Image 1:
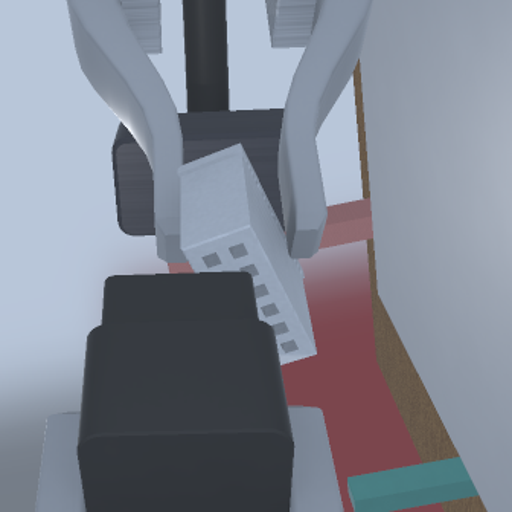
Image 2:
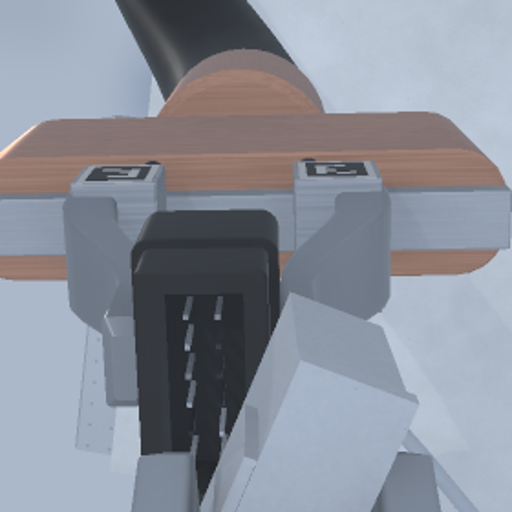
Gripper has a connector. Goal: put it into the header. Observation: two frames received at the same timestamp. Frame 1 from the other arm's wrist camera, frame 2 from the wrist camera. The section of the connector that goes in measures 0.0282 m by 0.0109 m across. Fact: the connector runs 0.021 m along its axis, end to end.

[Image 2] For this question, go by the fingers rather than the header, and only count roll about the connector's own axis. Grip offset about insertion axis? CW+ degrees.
+22.8°

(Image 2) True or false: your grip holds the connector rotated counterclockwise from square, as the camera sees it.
False

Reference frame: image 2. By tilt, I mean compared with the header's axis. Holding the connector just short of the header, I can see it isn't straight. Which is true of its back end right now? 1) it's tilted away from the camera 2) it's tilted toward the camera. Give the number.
2
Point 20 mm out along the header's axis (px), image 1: (177, 269)
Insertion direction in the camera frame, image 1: [-0.01, 0.56, -0.83]
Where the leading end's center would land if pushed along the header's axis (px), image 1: (265, 400)
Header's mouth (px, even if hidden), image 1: (181, 372)
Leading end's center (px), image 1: (252, 305)

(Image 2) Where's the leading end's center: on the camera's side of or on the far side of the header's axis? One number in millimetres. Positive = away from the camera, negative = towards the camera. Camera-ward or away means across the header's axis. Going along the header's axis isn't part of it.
-6.9

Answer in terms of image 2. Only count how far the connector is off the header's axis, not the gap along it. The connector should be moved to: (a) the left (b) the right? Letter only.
a

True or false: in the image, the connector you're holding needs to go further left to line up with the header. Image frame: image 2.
True
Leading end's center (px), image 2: (288, 418)

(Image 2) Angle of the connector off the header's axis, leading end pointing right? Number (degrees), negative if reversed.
-1.4

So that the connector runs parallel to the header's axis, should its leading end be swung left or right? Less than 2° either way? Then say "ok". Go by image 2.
ok
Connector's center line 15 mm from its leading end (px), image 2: (294, 488)
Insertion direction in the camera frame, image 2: [0.05, -0.22, 0.97]
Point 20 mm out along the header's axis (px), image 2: (191, 476)
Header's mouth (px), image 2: (203, 396)
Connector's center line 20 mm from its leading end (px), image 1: (243, 225)

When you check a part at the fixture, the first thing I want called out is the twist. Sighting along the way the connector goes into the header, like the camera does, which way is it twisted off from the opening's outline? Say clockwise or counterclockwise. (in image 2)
clockwise
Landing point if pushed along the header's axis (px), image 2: (286, 353)

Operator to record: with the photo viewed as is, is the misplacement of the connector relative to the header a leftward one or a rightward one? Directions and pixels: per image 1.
Rightward

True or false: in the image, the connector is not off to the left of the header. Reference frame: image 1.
True
